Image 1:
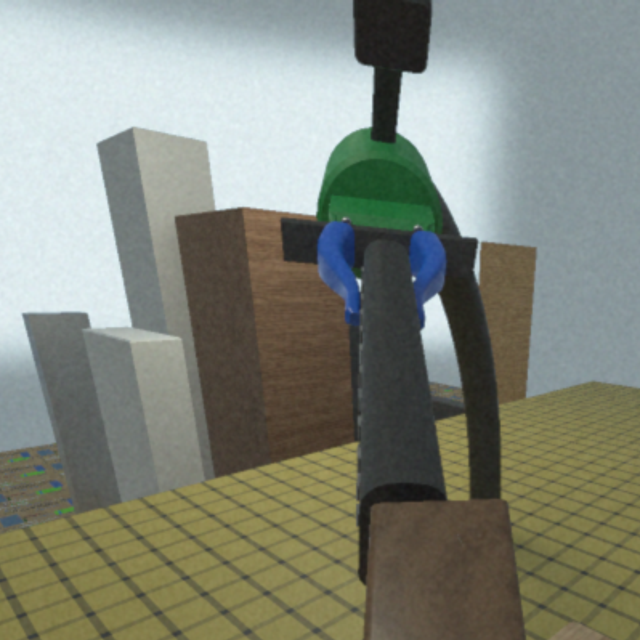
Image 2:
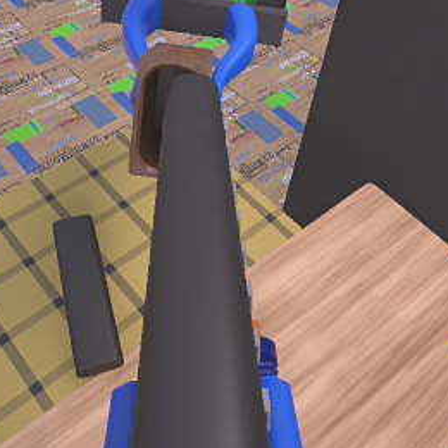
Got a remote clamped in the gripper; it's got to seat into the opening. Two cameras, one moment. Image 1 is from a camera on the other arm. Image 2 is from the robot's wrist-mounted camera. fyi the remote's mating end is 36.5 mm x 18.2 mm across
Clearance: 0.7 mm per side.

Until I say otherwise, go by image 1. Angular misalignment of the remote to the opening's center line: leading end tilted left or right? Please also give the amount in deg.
right, 3.9°
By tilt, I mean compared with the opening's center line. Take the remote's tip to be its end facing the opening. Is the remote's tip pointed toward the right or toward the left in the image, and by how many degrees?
Toward the right, 3.9°
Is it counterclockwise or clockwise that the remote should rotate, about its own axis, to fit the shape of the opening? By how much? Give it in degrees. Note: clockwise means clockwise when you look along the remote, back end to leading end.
clockwise, 8.6°
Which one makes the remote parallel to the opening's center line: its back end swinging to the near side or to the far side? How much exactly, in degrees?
near side, 9.8°
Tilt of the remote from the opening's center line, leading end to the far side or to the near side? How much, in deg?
near side, 9.8°
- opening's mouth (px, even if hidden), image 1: (441, 558)
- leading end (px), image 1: (400, 543)
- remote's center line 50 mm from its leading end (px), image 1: (392, 410)
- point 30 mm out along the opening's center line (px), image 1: (438, 453)
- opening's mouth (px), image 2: (168, 121)
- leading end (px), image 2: (193, 123)
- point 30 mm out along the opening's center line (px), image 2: (160, 143)
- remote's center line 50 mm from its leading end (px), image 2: (195, 197)
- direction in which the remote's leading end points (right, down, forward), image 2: [-0.04, -0.47, 0.88]
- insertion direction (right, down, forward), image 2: [0.01, -0.30, 0.95]
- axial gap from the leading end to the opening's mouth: 3 mm
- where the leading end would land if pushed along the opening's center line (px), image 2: (193, 121)
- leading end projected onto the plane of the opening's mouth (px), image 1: (400, 557)
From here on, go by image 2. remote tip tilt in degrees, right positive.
-3.0
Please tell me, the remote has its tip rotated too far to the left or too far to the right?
Too far to the left.
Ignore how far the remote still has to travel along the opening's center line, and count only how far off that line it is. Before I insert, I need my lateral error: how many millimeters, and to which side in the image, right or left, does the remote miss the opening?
9 mm, right
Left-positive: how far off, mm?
-9 mm
